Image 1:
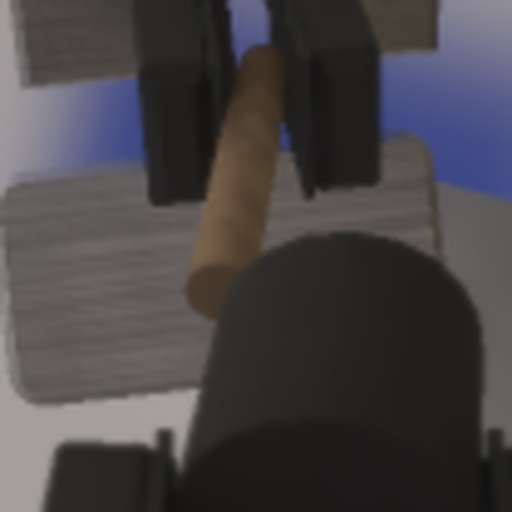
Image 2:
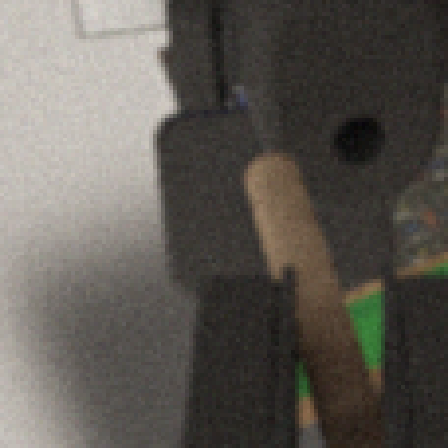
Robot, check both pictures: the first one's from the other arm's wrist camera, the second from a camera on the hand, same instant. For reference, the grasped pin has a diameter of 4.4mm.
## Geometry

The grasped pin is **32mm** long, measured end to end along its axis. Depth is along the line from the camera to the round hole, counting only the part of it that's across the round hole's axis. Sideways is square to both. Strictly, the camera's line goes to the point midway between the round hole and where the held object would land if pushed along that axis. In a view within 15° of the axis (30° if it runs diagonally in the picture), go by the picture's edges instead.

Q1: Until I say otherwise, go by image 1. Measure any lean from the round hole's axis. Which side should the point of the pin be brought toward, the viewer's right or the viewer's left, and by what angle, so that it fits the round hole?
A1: The viewer's left, 2.0°
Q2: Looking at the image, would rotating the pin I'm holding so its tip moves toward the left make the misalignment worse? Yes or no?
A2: No
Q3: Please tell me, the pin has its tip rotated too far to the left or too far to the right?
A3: Too far to the right.
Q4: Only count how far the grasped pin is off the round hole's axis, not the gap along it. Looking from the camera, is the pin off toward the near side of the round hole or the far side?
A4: Far side
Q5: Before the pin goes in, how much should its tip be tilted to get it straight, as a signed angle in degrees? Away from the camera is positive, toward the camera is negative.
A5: -2.0°
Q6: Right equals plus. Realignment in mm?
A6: 9 mm
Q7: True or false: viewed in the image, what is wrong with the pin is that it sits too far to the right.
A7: False
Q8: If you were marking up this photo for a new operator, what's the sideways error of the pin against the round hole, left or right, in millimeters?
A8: Left, 9 mm
